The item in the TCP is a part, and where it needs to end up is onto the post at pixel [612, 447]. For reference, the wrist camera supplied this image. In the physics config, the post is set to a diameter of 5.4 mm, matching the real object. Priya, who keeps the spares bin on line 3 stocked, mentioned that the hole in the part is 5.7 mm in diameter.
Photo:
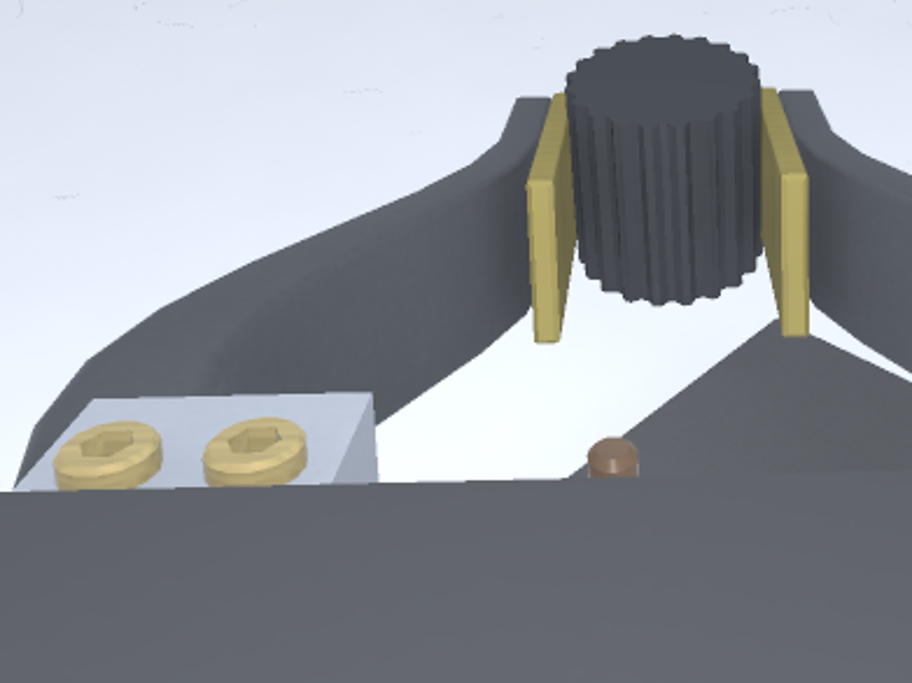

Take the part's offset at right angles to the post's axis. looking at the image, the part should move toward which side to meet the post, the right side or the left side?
the left side

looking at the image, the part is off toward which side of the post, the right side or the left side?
the right side

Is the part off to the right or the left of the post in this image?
The right

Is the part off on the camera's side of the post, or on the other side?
the other side

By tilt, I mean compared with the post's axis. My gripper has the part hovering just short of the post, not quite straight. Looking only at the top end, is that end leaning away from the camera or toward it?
Toward the camera.

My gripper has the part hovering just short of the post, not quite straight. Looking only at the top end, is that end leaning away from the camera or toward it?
Toward the camera.

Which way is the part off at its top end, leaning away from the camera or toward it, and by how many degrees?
Toward the camera, 4°
